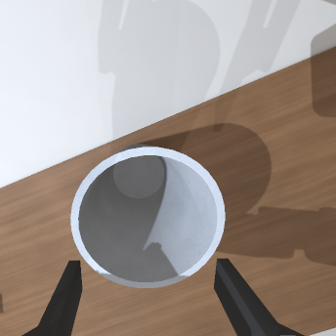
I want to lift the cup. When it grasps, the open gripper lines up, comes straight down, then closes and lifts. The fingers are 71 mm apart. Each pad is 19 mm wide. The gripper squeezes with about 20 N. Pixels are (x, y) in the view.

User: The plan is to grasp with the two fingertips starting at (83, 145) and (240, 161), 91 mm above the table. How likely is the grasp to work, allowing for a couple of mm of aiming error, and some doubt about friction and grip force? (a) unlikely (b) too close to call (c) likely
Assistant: b
